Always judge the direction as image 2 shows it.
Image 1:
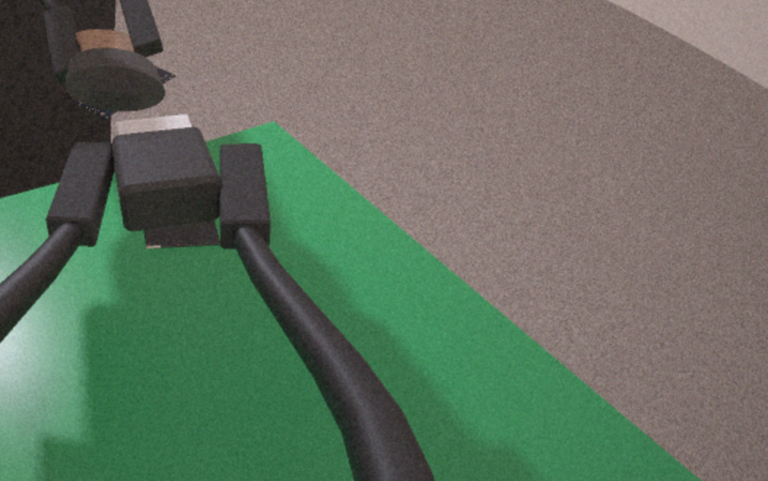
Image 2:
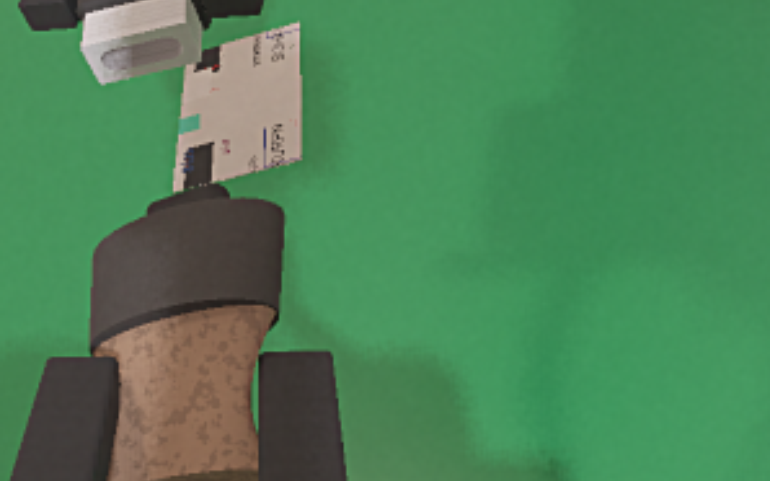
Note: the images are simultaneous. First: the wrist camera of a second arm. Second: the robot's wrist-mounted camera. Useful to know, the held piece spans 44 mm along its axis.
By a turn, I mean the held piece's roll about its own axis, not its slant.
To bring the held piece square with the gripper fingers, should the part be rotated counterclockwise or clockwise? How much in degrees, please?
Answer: clockwise, 26°
